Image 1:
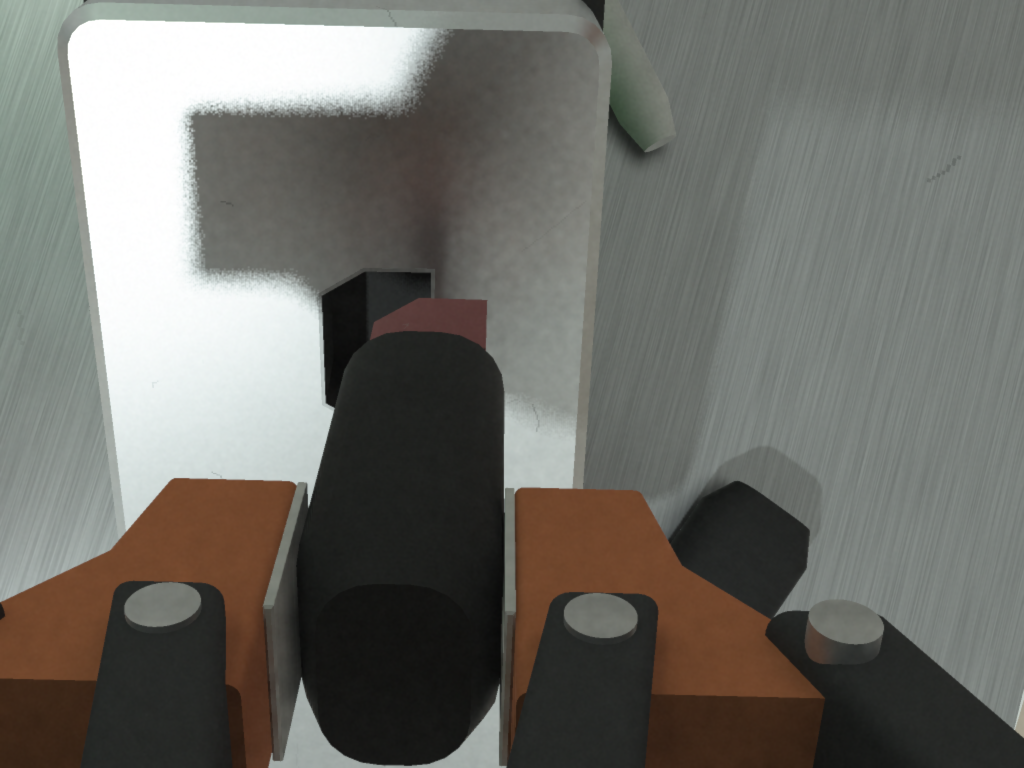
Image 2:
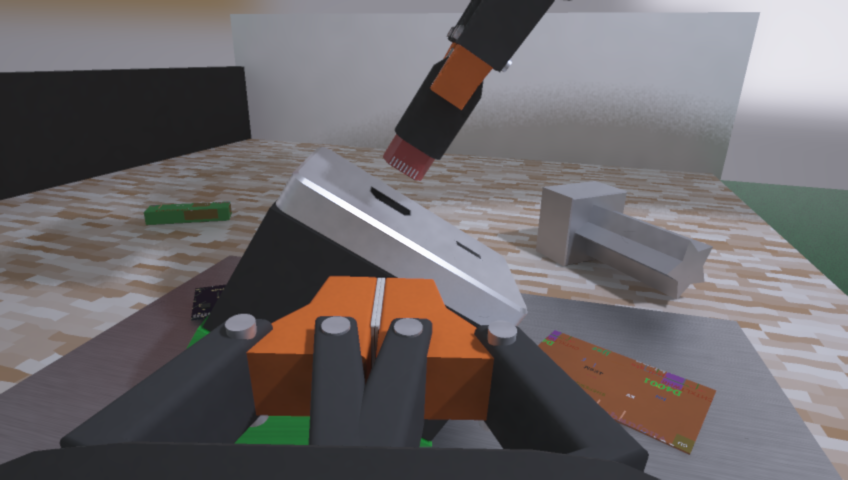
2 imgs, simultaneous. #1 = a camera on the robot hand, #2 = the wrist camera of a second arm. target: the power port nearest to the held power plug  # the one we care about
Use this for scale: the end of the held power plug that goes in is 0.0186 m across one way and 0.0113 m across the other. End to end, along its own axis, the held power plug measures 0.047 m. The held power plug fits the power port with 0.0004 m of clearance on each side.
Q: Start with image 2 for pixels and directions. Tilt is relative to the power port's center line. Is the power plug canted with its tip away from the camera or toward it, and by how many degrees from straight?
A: Tip away from the camera, 2°
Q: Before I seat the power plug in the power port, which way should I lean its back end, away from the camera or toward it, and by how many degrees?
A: Away from the camera, by 2 degrees.
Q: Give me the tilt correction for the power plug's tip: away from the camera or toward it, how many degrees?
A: Toward the camera, 2°
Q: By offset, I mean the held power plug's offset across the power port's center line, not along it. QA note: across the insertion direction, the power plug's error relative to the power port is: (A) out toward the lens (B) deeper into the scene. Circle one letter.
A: B
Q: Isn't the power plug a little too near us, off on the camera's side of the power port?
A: No
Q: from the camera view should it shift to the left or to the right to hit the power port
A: to the right
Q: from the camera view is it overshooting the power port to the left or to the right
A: to the left
